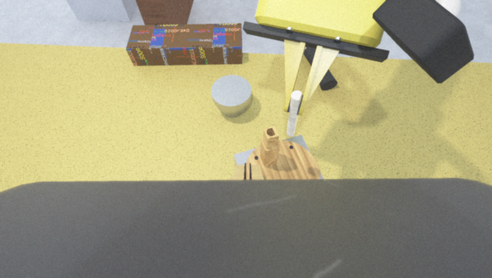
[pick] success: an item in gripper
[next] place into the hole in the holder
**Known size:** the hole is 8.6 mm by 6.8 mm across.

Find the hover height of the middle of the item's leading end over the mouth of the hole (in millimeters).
6.8

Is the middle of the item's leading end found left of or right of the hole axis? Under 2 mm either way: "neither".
right

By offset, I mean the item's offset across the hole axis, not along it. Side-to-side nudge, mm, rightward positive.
-17.4 mm

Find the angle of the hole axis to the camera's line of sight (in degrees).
32

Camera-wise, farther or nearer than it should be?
Nearer

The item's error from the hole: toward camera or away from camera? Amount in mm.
Toward camera, 1.7 mm.

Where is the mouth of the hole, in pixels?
(271, 132)

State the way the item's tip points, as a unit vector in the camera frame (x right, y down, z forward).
[0.06, 0.49, 0.87]

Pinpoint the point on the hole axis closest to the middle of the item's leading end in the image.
(271, 127)

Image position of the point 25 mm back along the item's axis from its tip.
(294, 116)

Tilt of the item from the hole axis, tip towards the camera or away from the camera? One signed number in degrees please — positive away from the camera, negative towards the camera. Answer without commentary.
1

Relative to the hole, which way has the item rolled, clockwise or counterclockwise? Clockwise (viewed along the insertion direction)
clockwise

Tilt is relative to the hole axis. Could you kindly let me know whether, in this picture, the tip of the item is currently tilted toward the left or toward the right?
The tip is tilted toward the right.

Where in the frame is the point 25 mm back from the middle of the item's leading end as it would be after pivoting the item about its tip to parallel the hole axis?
(295, 115)

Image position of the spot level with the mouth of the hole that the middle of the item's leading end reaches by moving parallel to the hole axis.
(290, 136)

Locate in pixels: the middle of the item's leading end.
(291, 132)

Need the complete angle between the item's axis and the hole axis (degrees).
2
